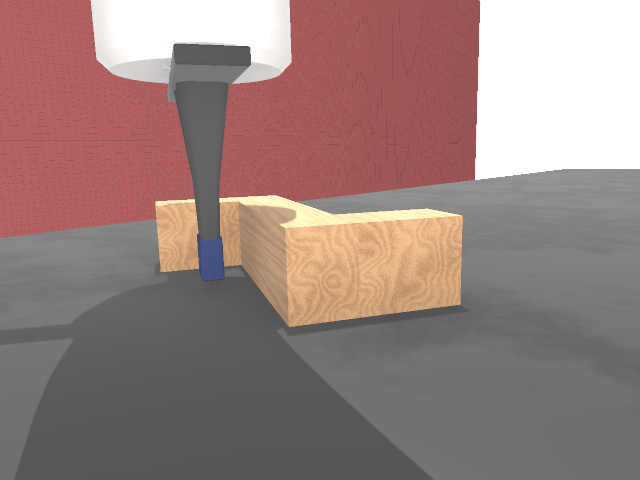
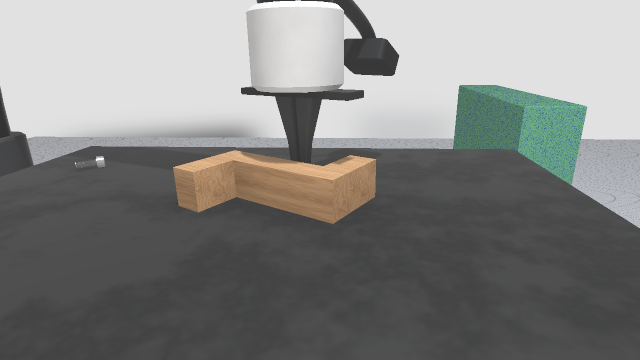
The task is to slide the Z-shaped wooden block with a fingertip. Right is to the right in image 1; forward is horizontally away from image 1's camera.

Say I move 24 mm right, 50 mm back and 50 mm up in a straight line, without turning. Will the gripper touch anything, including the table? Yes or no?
No
